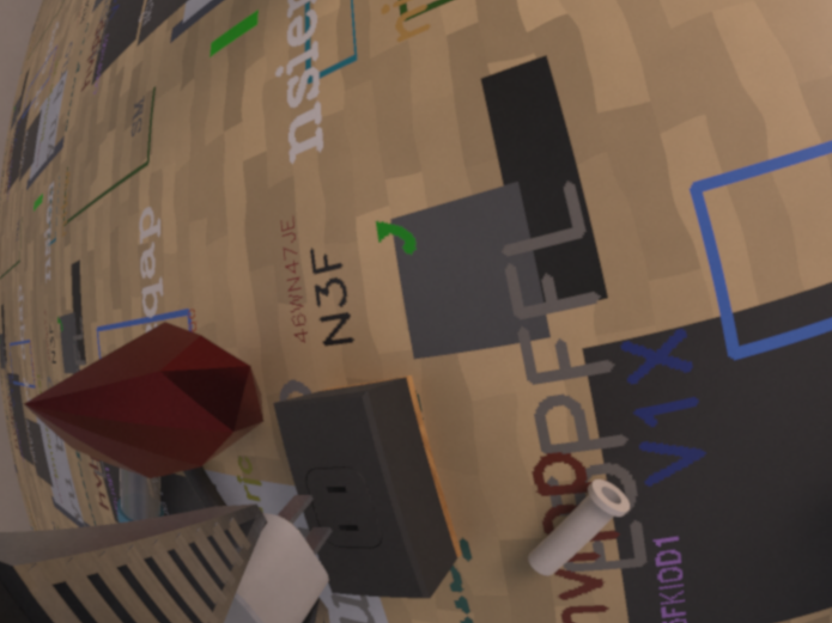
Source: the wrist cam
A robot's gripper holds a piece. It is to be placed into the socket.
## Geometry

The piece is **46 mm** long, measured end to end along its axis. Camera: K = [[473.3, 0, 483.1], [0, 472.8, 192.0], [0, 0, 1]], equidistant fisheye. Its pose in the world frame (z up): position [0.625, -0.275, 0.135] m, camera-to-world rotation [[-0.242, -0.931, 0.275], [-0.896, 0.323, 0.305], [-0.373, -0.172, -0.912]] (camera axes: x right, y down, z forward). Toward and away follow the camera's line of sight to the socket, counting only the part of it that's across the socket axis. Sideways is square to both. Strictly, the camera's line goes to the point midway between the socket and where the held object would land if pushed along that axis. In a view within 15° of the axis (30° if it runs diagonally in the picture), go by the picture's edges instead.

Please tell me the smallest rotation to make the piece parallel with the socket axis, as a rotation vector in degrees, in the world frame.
[0, 16, 2]
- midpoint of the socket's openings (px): [342, 509]
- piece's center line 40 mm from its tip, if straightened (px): [221, 565]
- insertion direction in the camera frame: [0.25, 0.21, 0.94]
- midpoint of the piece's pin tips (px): [313, 512]
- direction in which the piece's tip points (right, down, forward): [0.17, -0.06, 0.98]
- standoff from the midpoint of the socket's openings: 3 mm
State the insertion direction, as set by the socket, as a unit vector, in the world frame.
[0.00, 0.13, -0.99]
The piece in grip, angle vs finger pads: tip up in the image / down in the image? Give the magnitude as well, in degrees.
0.0 deg
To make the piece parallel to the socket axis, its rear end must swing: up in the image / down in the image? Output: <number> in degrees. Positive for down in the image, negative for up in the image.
-14.7
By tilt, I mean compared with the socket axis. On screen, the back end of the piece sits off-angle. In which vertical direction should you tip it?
Up
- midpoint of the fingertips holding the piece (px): [272, 562]
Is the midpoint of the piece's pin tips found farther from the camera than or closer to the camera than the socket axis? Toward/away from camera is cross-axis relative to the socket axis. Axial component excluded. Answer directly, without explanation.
farther
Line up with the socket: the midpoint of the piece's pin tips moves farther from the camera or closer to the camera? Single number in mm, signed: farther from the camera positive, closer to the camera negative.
-8
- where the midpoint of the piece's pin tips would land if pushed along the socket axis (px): [319, 509]
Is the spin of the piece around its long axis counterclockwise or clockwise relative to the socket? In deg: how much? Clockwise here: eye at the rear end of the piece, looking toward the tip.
counterclockwise, 1.1 deg
